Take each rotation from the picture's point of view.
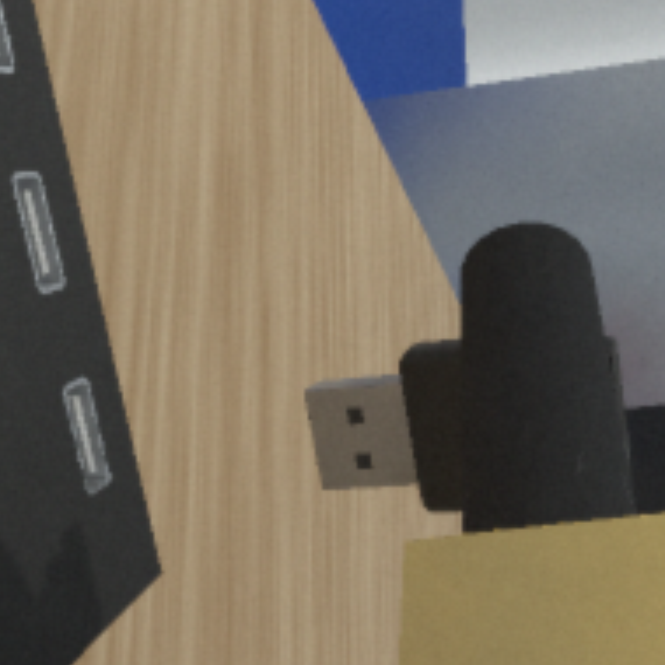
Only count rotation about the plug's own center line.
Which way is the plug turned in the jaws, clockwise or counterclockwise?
clockwise
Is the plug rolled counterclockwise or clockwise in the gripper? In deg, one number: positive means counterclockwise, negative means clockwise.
-24
